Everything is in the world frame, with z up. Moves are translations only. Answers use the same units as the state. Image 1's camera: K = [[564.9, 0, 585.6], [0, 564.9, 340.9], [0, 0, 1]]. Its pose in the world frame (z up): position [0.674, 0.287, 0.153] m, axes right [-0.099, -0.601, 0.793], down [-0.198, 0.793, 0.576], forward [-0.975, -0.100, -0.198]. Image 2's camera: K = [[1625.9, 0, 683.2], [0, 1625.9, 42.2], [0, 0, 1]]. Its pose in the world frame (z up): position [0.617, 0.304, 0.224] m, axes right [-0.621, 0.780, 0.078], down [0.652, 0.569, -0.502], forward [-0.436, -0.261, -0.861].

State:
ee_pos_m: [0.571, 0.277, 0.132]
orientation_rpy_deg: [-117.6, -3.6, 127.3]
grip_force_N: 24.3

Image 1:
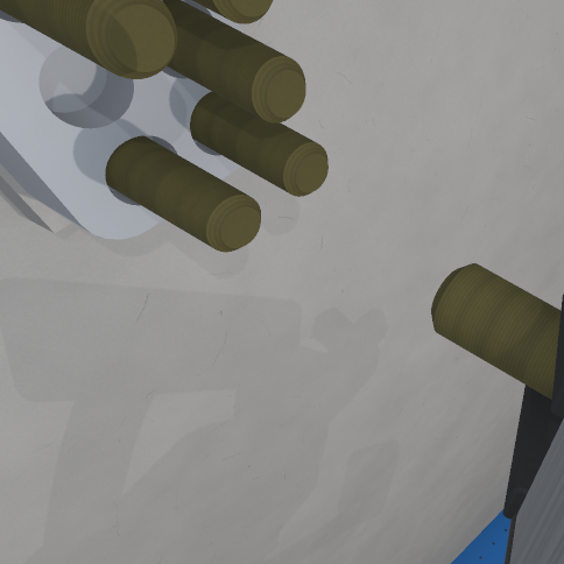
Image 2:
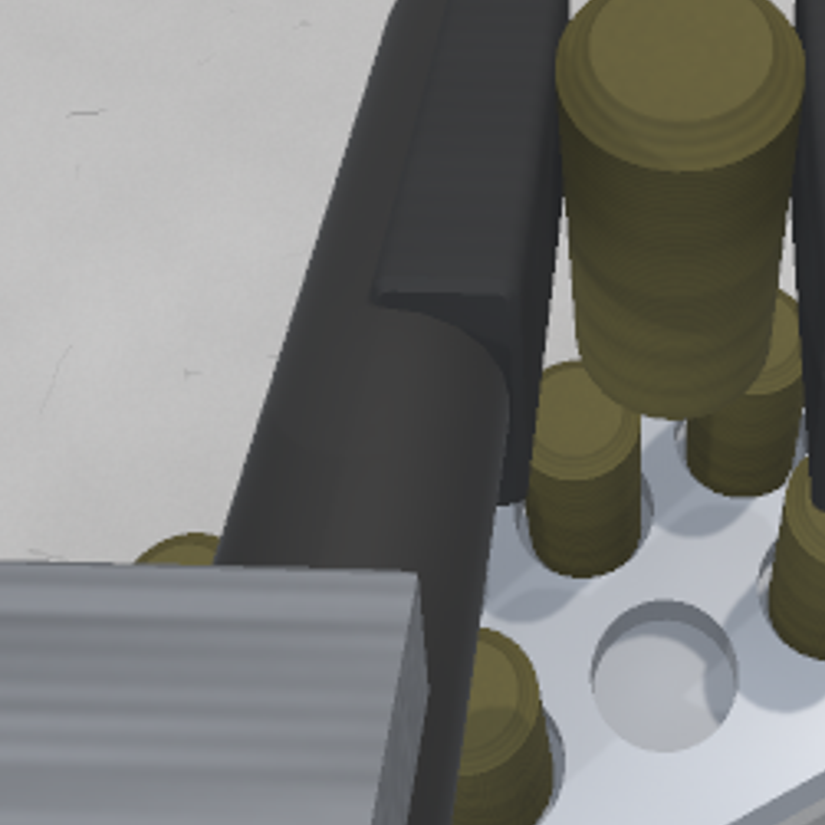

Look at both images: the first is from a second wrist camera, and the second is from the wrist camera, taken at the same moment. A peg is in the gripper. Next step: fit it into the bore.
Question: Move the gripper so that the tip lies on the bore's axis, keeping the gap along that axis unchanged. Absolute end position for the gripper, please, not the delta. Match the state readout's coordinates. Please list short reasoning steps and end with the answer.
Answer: Now at [0.571, 0.277, 0.132]
Move by [-0.001, -0.001, 0.000]
x: 0.571 - 0.001 = 0.570
y: 0.277 - 0.001 = 0.276
z: 0.132 + 0.000 = 0.132
So: [0.570, 0.276, 0.132]
